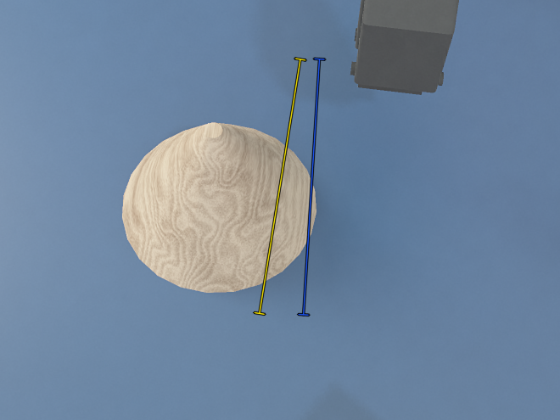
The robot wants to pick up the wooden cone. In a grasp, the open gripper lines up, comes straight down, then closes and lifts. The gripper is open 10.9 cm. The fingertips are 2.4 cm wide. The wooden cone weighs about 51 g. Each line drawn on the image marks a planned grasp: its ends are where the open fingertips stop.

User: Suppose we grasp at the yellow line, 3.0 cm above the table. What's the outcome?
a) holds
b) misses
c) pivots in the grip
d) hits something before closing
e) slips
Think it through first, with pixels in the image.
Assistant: Open fingertips: (259, 313) and (300, 59)
Way in: clear.
The fingers overlap it by 0.7 cm from their tips.
They meet a corner or a slope.
That's too steep for friction to hold.
Answer: e
